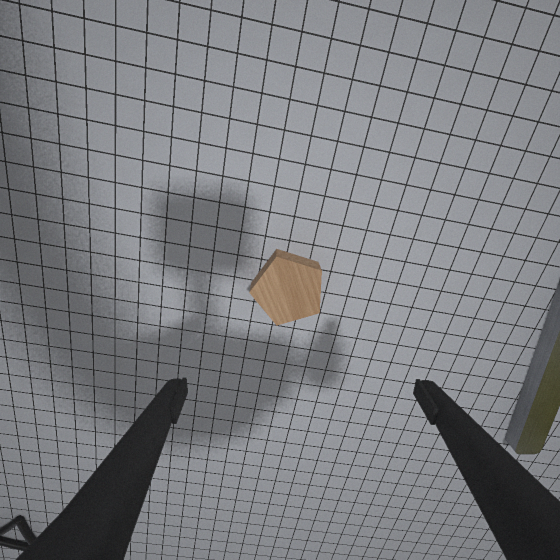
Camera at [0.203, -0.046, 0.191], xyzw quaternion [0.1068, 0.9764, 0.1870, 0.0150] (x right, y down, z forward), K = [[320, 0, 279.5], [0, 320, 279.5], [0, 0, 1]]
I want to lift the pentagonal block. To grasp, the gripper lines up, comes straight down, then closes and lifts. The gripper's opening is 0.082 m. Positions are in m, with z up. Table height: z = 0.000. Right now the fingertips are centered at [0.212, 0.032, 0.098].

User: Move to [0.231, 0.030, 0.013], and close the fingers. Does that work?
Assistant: Yes.

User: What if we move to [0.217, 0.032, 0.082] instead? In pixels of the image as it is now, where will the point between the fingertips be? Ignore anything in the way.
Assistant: [285, 362]

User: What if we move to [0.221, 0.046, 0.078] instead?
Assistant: [283, 383]
